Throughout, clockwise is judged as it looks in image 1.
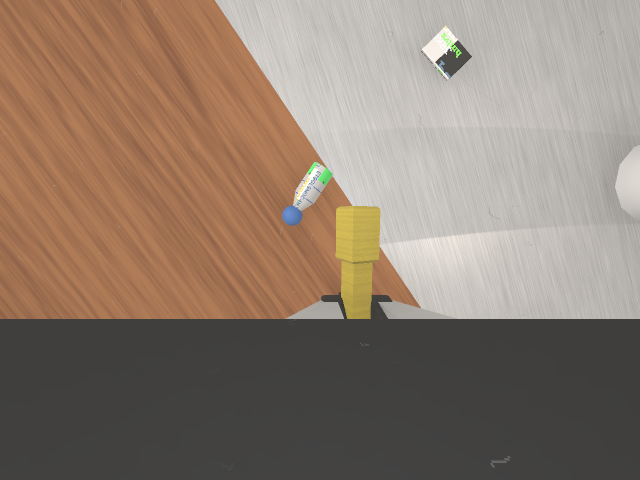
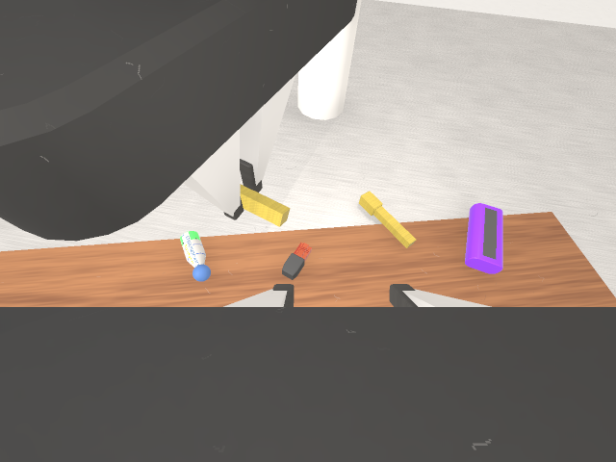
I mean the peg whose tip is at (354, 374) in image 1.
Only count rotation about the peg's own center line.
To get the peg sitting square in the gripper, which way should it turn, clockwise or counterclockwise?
clockwise
